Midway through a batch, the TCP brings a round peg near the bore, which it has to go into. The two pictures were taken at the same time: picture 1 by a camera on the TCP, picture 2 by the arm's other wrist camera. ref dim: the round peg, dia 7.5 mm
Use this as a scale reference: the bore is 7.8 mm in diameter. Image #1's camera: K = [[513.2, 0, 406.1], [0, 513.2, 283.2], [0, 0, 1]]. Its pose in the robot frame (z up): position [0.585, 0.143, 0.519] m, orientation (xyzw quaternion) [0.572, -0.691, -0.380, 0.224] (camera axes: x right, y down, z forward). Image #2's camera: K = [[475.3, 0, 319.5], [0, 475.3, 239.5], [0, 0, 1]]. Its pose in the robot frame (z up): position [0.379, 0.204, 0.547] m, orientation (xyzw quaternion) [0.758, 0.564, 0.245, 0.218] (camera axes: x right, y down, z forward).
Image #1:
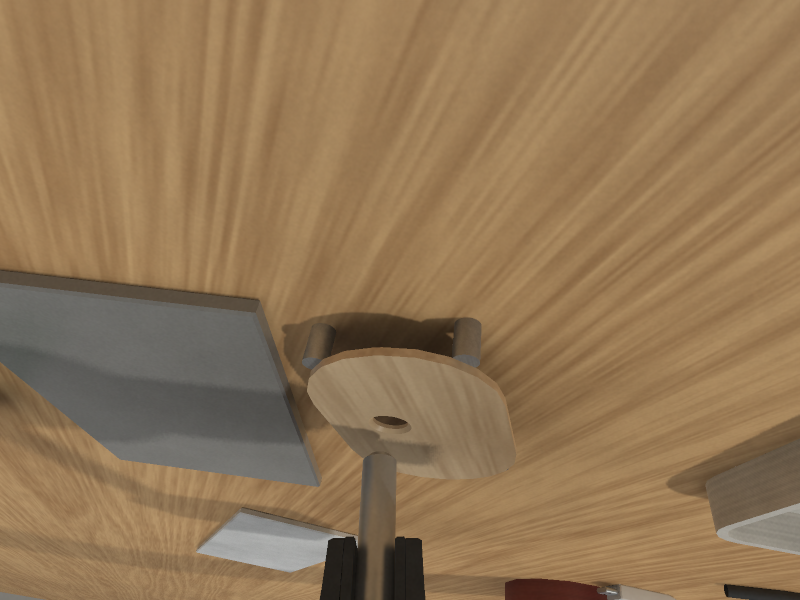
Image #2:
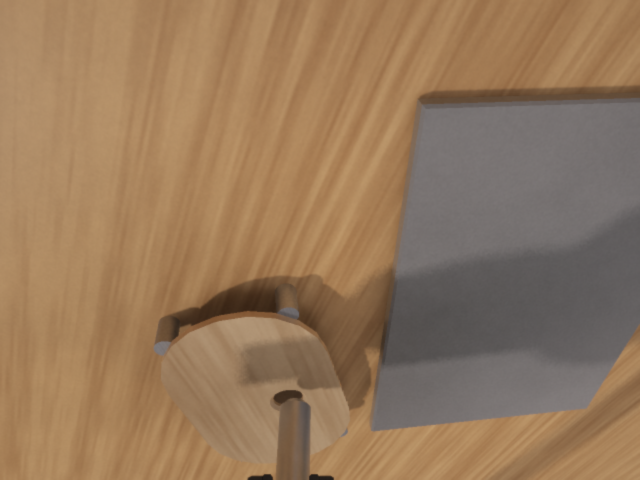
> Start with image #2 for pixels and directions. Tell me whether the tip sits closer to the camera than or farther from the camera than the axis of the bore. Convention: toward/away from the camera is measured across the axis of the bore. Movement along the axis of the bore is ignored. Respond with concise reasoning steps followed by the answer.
Image #2: tip at [295, 402], bore at [288, 401]
Image #1: tip at [379, 456], bore at [389, 425]
Let g be the gap along the axis, d the offset away from image #2's camera, and s the offset to the right in image #2
s ≈ 1.7 mm
In image #2 it looks 0.6 mm out along the axis: 0.83 g + 0.56 d = 0.6
In image #1 it looks 6.9 mm out along the axis: 0.93 g - 0.37 d + 0.04 s = 6.9
Solving: g = 4.9 mm, d = -6.2 mm
Answer: Closer
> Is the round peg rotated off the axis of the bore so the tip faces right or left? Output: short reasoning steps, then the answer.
Tip at [295, 402]
10 mm back along its center line: [294, 444]
If it were straight, that would be at [299, 441]
The difference has a component of 5.6 px left
At about 4.44 px/mm, that's 5.6 / 4.44 = 1.3 mm
Its rear end leans asin(1.3 / 10) = 7° that way, so its tip points right
Answer: Right
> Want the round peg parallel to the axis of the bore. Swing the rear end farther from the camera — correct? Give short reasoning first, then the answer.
If it were straight, the round peg would be seen about 57° from end-on
It's seen about 64° from end-on
Its rear end leans 64 - 57 = 7° farther from the camera, so its tip points closer to the camera
Answer: No
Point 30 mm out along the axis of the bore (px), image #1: [365, 581]
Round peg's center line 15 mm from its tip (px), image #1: [377, 526]
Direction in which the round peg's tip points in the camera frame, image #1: [0.00, -0.71, 0.71]
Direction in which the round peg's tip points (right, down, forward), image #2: [0.00, -0.71, 0.71]
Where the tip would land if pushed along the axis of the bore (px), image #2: [293, 385]
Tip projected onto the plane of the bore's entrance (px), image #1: [383, 435]
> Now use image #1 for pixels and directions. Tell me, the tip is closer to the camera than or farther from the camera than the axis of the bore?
Farther
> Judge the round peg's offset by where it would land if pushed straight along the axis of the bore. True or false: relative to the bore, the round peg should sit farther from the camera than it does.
False
